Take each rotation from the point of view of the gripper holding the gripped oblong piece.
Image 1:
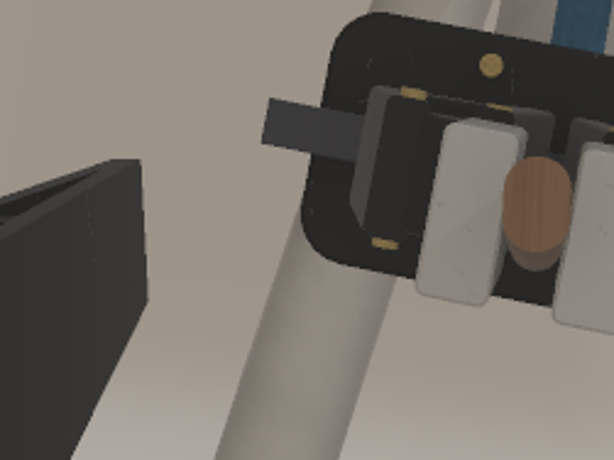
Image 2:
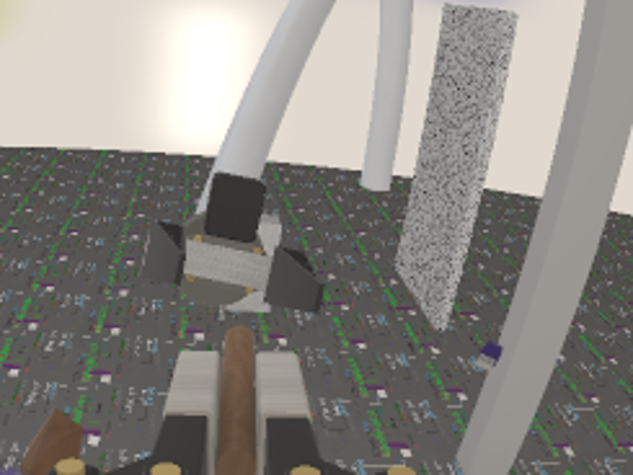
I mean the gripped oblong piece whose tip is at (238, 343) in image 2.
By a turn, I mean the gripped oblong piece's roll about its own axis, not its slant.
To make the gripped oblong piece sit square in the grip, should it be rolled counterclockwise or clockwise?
counterclockwise
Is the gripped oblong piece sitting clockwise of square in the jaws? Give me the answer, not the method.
yes
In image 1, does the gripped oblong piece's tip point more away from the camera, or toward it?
toward
